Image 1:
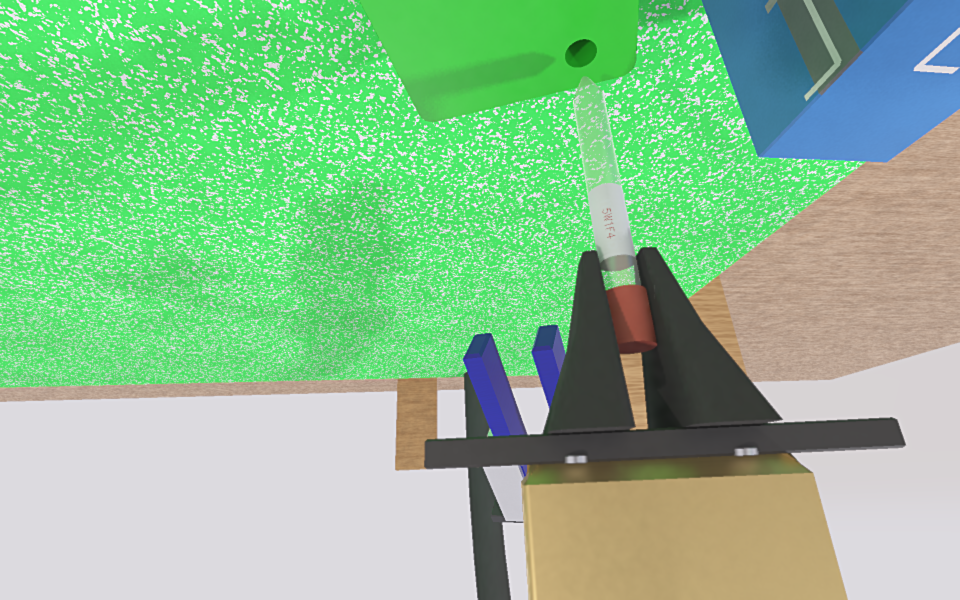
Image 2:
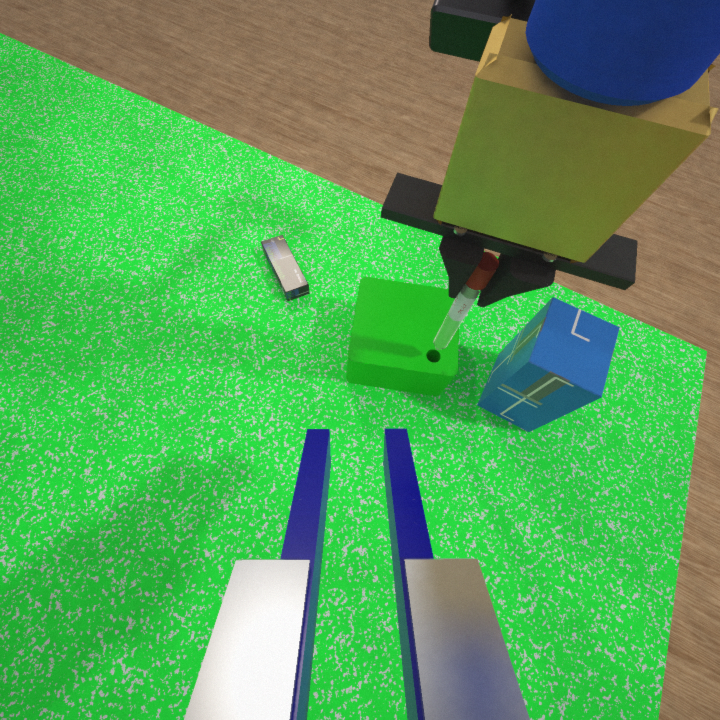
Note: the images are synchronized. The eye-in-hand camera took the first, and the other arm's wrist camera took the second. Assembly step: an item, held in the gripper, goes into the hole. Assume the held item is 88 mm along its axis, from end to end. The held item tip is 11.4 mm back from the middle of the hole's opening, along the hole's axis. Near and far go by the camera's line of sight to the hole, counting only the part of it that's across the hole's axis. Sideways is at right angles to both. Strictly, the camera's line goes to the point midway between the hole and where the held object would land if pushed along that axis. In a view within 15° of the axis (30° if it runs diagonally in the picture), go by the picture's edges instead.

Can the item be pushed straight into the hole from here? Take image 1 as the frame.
Yes. It's lined up and straight, so push it straight in.
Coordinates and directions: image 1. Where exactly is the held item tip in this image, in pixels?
(584, 79)
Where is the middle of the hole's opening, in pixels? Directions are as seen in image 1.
(580, 53)
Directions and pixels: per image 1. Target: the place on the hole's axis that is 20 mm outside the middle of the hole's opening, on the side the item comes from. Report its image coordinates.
(589, 99)
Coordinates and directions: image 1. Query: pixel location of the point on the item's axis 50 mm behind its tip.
(608, 214)
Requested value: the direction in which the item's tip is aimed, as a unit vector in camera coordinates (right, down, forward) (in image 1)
[-0.05, -0.92, 0.39]
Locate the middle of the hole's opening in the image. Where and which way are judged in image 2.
(433, 355)
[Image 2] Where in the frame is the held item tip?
(437, 348)
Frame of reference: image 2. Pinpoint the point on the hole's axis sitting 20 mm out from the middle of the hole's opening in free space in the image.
(441, 342)
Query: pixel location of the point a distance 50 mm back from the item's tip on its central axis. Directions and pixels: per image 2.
(460, 307)
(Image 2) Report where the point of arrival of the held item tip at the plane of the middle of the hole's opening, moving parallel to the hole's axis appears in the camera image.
(433, 355)
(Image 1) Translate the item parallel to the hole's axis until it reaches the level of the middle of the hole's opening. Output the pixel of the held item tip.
(580, 53)
